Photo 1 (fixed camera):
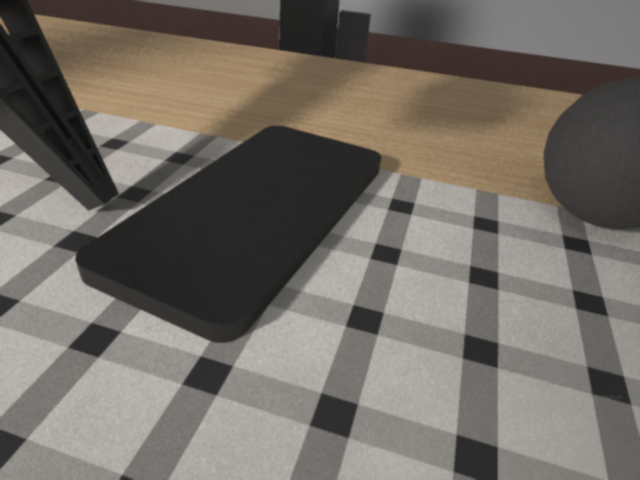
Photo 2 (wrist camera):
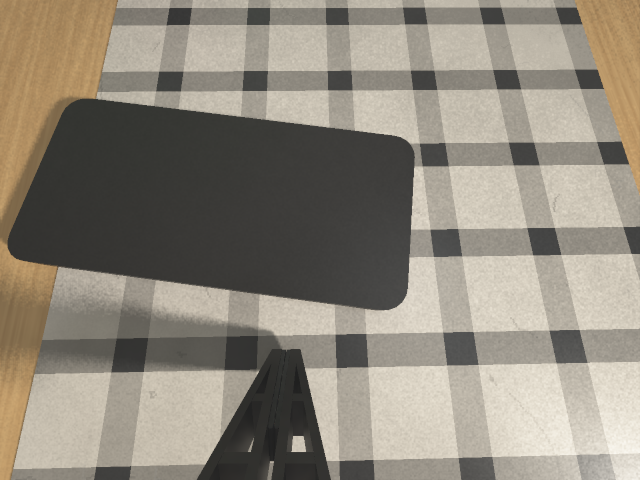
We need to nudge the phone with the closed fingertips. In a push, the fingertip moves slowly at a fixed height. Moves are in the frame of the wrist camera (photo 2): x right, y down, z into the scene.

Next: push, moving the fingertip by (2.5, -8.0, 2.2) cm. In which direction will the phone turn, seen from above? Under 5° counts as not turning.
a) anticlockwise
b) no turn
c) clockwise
a
